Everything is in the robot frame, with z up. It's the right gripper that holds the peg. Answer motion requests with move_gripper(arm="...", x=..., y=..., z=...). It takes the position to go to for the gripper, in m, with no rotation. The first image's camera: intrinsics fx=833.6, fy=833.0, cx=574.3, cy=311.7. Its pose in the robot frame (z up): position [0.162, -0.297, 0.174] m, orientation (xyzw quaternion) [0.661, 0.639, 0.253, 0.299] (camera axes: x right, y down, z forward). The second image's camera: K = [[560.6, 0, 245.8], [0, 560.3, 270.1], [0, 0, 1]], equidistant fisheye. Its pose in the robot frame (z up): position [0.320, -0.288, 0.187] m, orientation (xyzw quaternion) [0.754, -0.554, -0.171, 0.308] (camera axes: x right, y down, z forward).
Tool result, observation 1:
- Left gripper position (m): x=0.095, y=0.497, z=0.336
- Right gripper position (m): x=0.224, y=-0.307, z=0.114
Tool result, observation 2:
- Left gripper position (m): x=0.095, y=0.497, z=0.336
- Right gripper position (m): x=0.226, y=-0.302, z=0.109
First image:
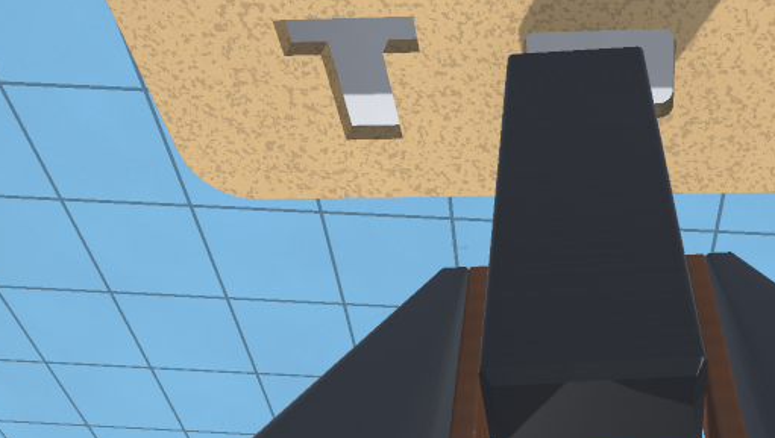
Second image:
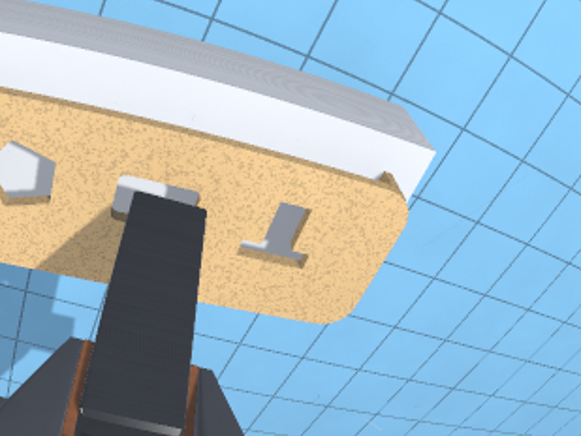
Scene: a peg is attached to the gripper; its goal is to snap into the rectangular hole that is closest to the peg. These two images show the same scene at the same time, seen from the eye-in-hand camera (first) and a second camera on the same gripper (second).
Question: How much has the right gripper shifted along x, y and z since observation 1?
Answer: x=0.002, y=0.005, z=-0.005

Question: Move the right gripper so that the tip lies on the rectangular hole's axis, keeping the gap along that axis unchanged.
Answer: move_gripper(arm="right", x=0.226, y=-0.299, z=0.109)

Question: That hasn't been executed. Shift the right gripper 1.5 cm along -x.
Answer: move_gripper(arm="right", x=0.211, y=-0.302, z=0.109)
